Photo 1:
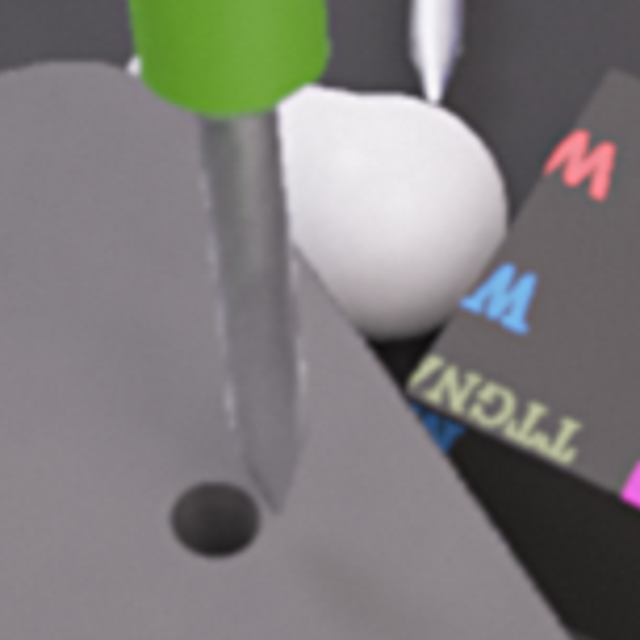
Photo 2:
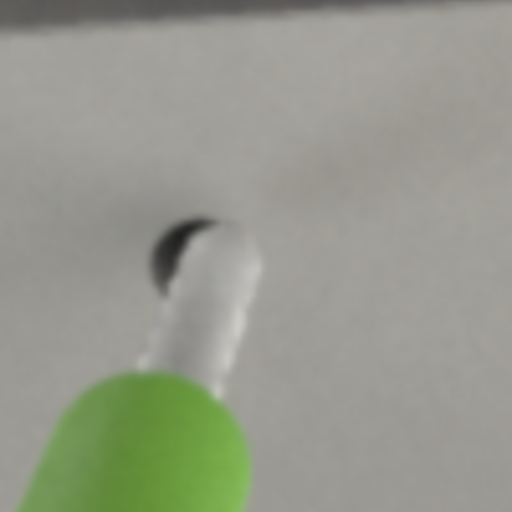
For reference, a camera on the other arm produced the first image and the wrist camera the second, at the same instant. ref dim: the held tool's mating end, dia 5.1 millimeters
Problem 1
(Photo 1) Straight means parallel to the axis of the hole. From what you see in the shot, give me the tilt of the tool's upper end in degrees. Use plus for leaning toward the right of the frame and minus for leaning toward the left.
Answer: -8°

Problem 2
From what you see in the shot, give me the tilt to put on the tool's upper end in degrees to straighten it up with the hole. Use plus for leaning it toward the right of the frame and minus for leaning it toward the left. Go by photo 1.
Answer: 8°

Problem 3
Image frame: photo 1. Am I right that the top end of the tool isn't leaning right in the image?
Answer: Yes

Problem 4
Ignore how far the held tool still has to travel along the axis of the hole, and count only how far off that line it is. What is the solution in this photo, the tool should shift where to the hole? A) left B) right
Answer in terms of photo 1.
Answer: A

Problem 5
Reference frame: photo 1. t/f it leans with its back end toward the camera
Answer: false

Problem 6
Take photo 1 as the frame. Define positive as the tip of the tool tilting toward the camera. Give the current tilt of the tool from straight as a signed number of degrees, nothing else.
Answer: 12

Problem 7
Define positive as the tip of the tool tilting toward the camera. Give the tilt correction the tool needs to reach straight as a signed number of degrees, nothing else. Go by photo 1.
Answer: -12
